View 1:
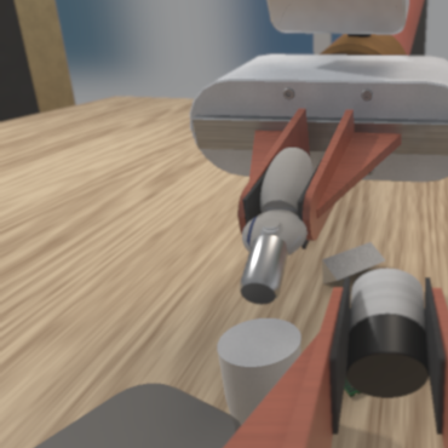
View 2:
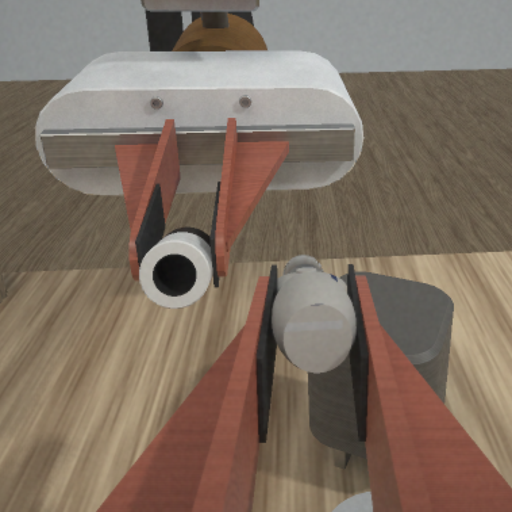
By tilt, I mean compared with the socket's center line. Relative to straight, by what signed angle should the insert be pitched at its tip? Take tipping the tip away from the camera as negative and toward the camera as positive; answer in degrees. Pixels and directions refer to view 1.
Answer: +3°
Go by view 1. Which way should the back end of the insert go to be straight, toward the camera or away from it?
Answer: Away from the camera, by 3°.
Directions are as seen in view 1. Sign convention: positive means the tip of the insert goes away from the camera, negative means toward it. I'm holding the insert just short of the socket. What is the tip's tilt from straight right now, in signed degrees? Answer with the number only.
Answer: 3
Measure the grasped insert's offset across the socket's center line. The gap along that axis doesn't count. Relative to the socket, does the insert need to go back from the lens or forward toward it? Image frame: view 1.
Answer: Forward toward the lens, 6.8 mm.
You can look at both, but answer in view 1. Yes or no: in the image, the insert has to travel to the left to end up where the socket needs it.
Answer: No
